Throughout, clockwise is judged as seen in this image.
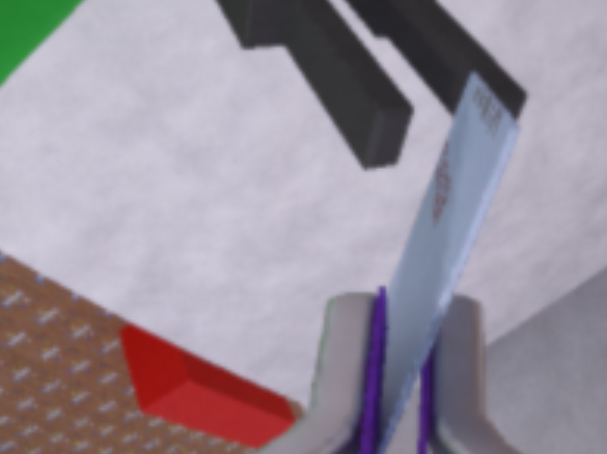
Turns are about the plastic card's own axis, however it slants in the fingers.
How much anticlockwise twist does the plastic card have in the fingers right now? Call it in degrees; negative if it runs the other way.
-20
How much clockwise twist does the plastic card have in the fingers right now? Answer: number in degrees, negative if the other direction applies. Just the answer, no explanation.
20
